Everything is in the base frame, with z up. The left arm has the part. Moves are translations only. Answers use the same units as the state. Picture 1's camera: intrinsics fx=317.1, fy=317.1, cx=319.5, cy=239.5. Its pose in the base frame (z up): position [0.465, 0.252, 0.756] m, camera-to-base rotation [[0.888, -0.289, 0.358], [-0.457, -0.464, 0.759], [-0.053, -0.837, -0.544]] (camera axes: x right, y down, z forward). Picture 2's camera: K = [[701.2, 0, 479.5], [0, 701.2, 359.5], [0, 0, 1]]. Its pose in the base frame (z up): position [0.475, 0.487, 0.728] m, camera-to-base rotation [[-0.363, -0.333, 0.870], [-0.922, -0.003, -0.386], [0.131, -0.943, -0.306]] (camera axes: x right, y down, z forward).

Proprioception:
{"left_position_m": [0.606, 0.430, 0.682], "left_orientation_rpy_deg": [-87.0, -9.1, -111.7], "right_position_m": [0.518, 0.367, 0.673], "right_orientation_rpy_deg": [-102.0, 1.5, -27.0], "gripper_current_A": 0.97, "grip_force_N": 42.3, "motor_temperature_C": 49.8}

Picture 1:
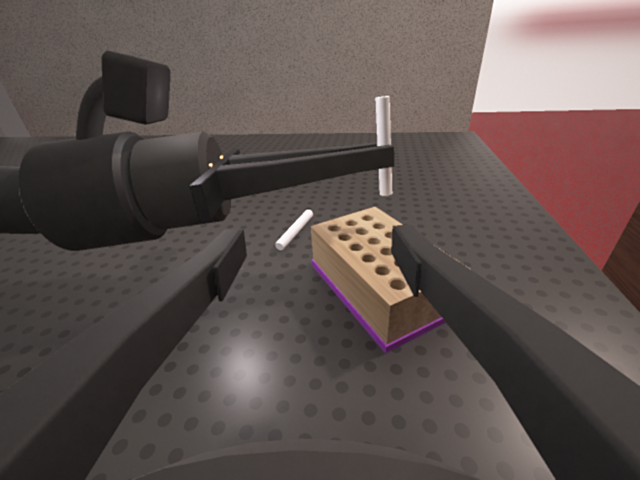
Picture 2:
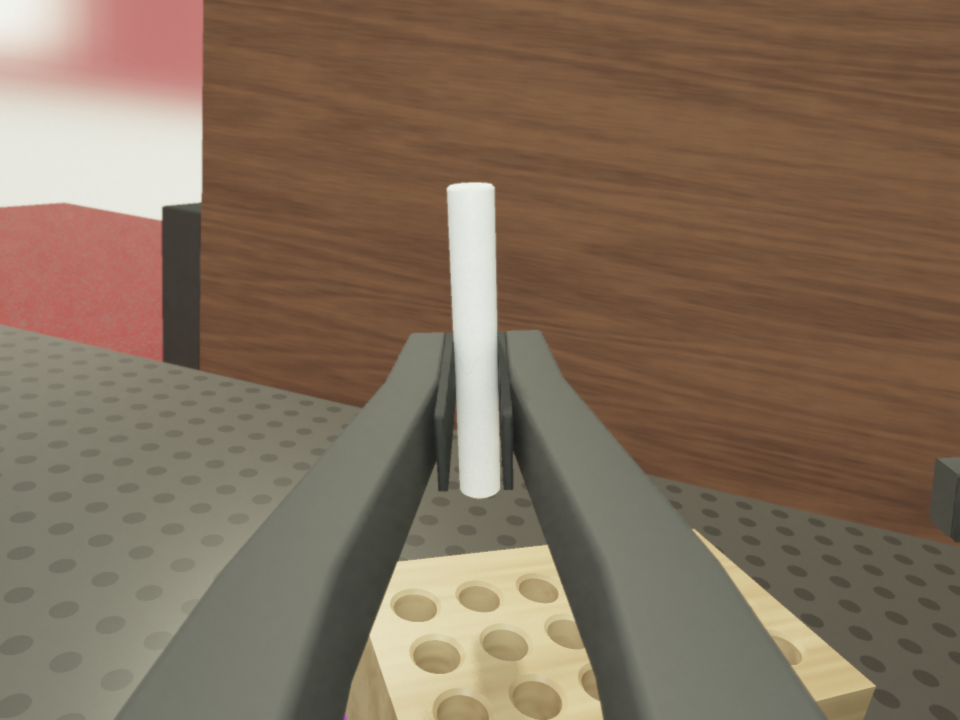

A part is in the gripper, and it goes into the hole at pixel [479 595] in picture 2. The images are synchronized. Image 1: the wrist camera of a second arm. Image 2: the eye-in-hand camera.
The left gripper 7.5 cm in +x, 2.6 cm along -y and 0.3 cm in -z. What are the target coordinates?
[0.681, 0.404, 0.679]
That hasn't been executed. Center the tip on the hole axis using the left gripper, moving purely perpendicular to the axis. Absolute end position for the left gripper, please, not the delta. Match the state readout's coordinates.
[0.600, 0.429, 0.682]
